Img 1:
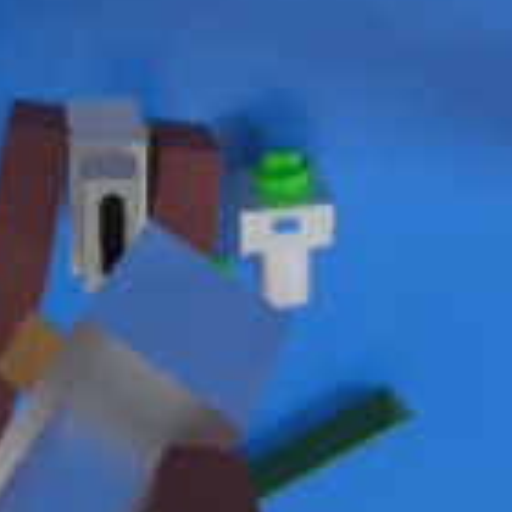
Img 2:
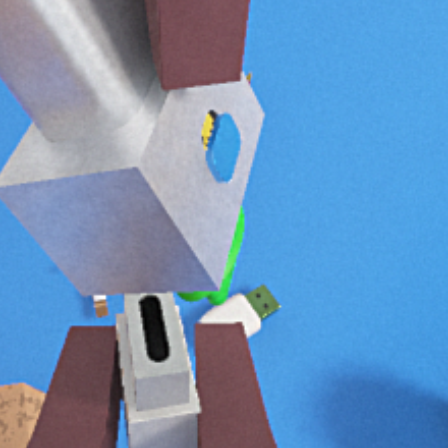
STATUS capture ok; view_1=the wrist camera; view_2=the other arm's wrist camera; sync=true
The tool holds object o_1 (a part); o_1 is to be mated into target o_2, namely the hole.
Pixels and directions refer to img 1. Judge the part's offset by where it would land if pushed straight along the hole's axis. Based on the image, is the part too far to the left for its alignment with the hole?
No
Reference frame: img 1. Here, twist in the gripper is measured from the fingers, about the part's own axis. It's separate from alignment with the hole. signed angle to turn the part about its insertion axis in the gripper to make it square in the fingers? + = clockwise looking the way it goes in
-28°
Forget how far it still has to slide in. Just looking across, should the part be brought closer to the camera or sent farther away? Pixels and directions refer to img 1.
closer
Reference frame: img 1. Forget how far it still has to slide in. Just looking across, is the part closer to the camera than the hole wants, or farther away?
farther away
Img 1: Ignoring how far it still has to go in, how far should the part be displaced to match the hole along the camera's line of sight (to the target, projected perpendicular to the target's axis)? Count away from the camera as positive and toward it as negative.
-3.2 mm
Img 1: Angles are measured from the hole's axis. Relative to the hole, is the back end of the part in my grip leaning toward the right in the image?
No
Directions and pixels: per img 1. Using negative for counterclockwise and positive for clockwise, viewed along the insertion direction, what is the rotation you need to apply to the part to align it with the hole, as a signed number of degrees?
-28°
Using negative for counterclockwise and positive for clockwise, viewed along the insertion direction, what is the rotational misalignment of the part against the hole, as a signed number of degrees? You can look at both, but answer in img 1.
+28°
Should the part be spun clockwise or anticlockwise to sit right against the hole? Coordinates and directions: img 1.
anticlockwise
